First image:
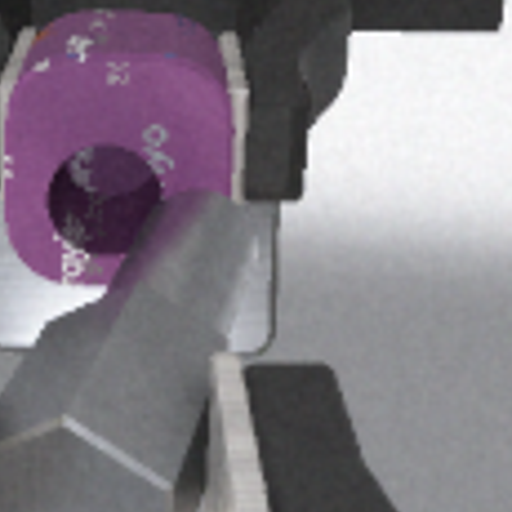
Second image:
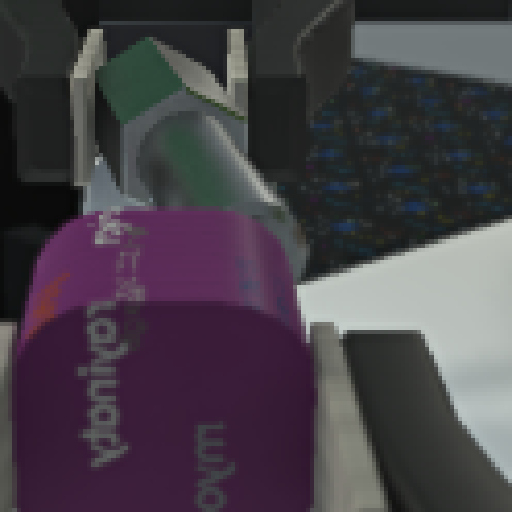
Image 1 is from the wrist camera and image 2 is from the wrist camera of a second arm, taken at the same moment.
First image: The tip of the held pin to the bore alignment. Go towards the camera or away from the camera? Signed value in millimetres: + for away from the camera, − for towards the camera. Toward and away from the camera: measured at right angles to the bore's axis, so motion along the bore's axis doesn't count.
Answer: -1.6

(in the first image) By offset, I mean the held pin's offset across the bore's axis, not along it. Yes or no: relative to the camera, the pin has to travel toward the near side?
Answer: Yes

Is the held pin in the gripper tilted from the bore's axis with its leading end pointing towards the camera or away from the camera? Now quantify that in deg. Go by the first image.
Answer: towards, 2°

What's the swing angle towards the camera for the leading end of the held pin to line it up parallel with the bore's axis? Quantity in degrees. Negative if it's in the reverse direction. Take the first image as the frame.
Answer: -2

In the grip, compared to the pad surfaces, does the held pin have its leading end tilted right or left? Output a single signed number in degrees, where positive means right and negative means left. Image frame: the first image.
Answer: +12
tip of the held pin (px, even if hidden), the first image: [201, 242]
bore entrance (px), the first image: [104, 201]
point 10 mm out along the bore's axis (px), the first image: [101, 229]
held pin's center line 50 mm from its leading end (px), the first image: [94, 463]
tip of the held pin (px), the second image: [251, 261]
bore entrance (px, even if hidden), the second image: [149, 307]
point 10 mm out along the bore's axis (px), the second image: [150, 271]
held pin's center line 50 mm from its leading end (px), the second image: [161, 121]
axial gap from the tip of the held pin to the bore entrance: 8.7 mm
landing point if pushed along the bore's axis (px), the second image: [257, 292]
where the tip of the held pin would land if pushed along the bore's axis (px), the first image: [199, 217]
